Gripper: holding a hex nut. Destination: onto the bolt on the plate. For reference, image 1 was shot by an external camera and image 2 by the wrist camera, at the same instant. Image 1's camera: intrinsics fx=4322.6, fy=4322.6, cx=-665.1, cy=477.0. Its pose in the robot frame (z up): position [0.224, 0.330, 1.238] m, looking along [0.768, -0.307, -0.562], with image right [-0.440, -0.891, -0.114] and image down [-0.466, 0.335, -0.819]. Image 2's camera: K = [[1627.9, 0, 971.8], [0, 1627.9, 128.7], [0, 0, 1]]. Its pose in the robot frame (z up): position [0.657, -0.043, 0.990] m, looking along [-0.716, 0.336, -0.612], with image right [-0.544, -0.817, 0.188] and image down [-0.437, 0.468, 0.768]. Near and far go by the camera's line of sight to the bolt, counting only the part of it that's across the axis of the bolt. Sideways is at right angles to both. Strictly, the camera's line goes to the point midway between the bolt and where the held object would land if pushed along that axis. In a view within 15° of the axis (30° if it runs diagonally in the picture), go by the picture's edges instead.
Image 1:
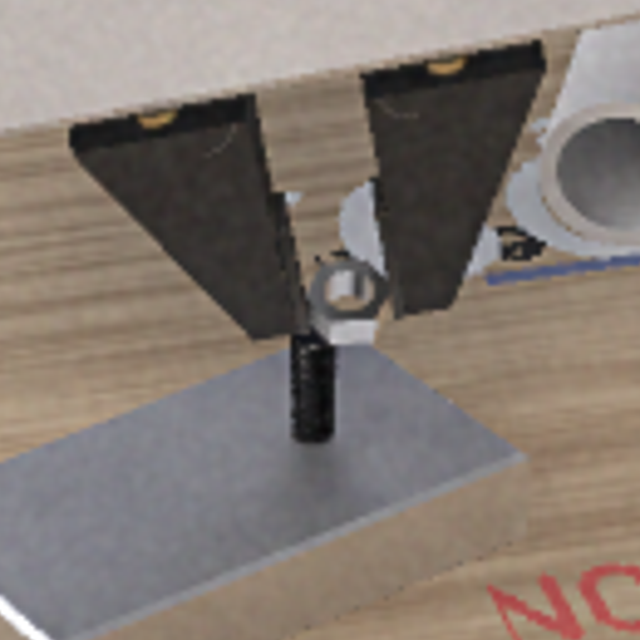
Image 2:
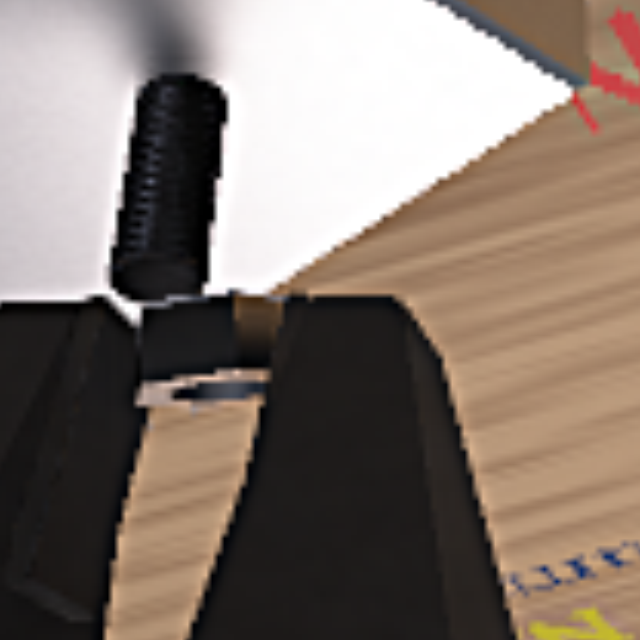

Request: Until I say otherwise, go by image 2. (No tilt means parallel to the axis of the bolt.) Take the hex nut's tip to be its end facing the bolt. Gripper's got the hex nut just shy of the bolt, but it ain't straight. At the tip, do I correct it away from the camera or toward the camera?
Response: Away

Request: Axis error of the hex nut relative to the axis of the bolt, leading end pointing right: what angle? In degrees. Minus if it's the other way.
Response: -7

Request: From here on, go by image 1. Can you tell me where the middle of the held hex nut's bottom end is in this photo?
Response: x=348, y=315

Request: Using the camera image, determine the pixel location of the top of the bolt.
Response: x=313, y=334

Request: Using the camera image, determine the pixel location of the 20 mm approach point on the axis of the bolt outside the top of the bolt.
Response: x=315, y=202

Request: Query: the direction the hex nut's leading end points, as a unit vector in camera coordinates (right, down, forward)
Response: [0.17, 0.57, 0.80]

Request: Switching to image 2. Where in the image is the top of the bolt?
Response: x=157, y=283

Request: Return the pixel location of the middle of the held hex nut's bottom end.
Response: x=223, y=311

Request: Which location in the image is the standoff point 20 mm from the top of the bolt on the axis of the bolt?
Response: x=115, y=574

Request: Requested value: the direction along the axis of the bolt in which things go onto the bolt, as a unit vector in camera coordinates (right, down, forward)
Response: [-0.19, -0.77, 0.61]

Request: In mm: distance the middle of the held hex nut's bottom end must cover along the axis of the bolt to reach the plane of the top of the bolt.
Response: 2.9 mm

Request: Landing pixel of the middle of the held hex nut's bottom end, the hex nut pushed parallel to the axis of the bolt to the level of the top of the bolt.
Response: x=227, y=274

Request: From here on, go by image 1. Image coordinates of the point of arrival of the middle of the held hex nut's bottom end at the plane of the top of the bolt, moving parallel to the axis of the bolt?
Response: x=347, y=333
